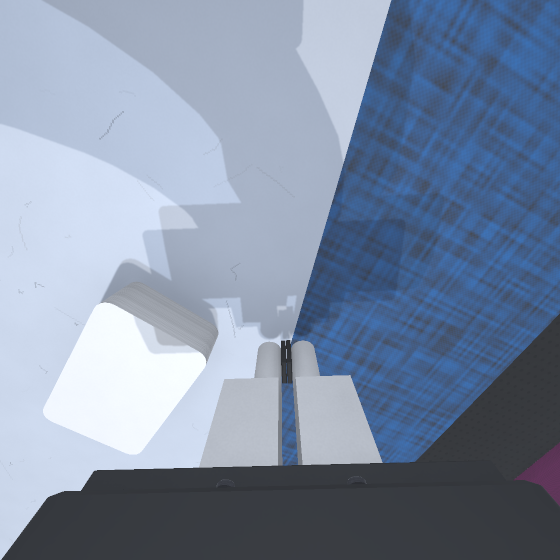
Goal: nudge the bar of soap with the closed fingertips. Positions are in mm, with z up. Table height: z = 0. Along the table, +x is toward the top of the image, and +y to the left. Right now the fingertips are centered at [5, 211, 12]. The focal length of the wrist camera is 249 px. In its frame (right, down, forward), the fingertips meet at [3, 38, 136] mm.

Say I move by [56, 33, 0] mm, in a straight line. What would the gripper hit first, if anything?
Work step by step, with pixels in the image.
Path of the gripper's tip: [286, 349] to [215, 248]
Height above the table: 12 mm to 12 mm
Nothing is in the way.
Answer: Nothing
